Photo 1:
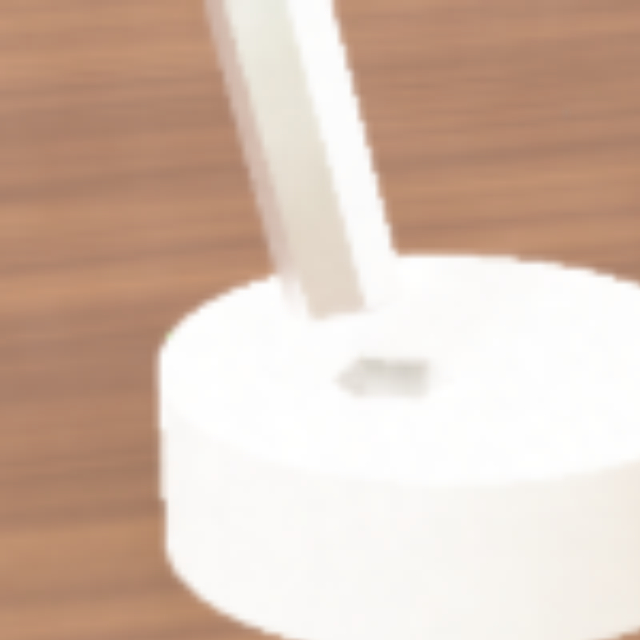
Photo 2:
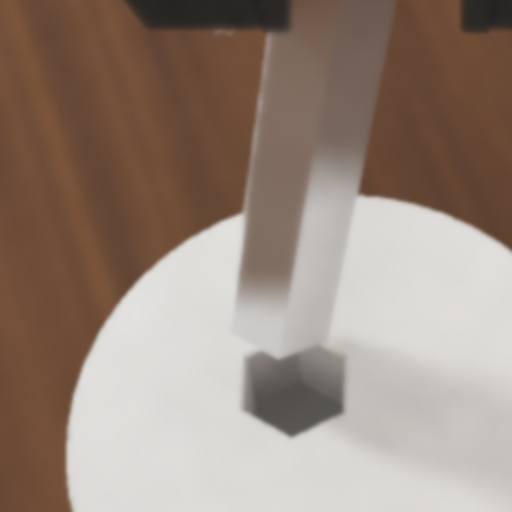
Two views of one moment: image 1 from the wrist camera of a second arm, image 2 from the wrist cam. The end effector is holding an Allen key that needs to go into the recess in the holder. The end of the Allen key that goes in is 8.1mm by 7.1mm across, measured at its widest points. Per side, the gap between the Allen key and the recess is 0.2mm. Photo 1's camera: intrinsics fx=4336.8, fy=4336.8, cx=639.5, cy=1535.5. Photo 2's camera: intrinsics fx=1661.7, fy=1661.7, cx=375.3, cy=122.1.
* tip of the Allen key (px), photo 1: (346, 311)

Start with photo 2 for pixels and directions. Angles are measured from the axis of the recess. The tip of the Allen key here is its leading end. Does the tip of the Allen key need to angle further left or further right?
Further right

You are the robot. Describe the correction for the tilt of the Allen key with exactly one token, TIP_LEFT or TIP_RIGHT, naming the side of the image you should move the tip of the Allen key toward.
TIP_RIGHT
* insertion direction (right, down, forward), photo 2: [0.00, 0.53, 0.85]
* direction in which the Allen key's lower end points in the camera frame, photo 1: [0.23, 0.86, 0.45]

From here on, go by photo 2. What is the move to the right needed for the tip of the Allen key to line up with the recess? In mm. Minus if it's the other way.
1
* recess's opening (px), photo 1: (390, 377)

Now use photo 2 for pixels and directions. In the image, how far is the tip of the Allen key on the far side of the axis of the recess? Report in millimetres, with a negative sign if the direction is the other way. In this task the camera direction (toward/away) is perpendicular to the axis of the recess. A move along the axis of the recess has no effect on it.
3
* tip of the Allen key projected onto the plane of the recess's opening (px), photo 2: (282, 348)

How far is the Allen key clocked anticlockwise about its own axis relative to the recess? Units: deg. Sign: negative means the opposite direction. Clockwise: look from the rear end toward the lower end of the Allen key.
1
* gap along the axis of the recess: 5 mm
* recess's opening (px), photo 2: (294, 383)
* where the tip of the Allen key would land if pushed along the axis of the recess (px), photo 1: (348, 381)
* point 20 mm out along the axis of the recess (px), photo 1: (387, 88)
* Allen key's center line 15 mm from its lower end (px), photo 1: (289, 88)

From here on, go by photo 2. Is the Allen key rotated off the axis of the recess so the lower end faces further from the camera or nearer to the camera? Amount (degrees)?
nearer, 14°
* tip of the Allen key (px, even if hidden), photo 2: (279, 319)
